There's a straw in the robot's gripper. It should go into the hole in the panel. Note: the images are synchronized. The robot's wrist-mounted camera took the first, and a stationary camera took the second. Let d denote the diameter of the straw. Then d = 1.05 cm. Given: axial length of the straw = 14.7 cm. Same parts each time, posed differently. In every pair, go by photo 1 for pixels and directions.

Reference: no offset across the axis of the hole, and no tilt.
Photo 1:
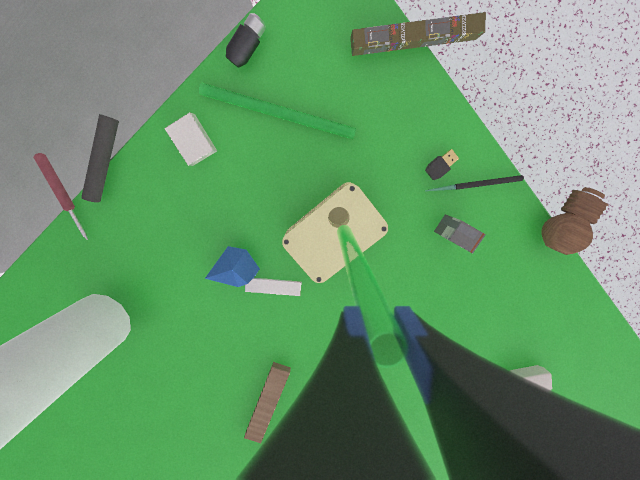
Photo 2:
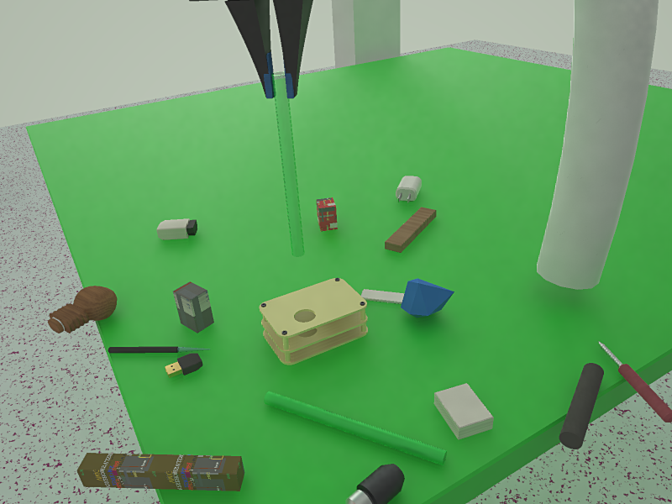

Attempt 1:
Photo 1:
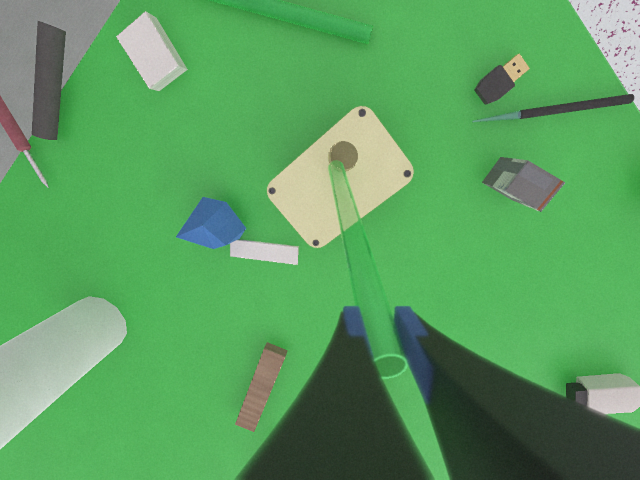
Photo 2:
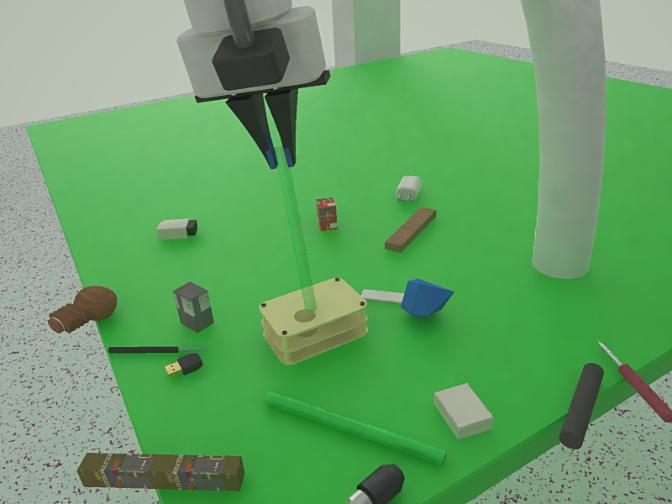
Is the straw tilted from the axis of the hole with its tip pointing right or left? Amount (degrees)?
Left, 10°
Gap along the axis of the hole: 1.8 mm

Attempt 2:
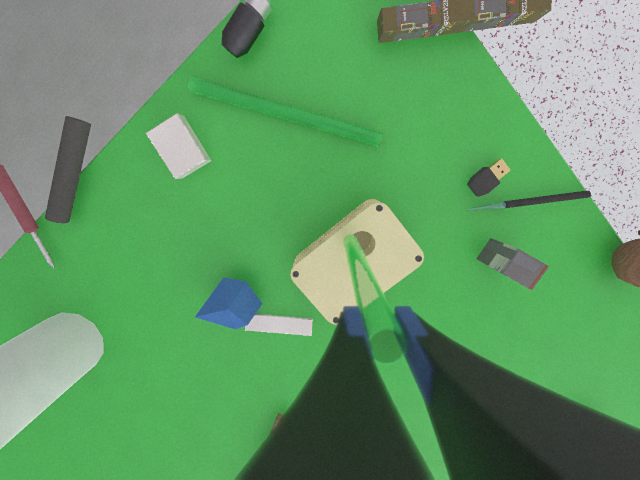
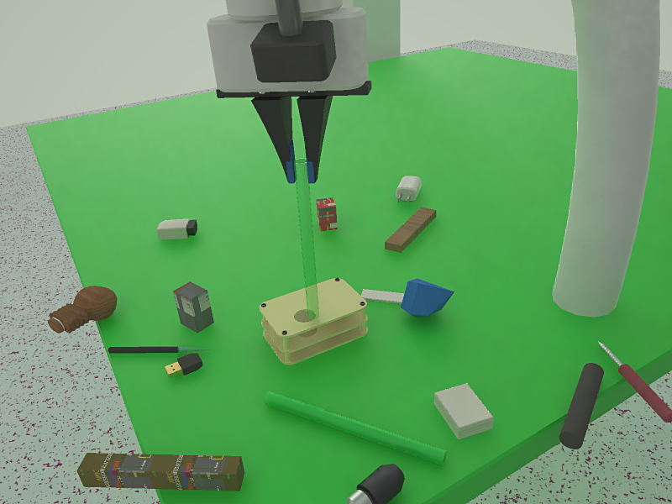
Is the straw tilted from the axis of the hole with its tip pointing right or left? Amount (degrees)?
Right, 1°
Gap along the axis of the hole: 2.5 mm

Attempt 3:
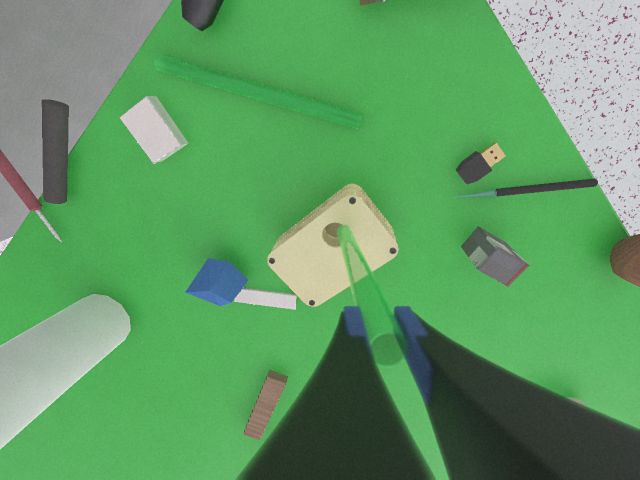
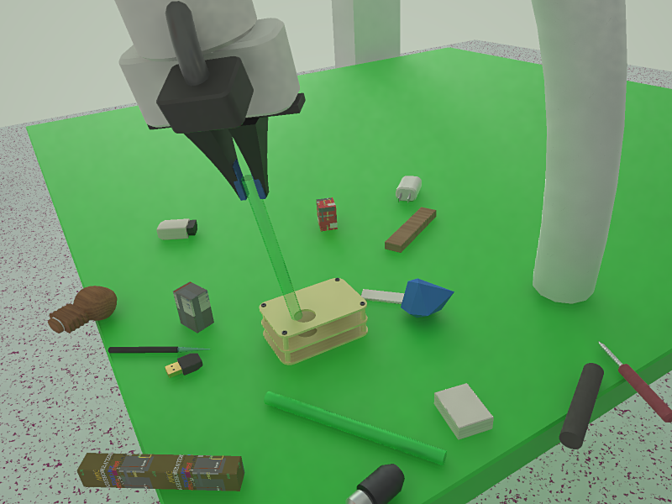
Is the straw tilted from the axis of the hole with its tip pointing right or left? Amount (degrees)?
Left, 5°
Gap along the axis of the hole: 1.3 mm
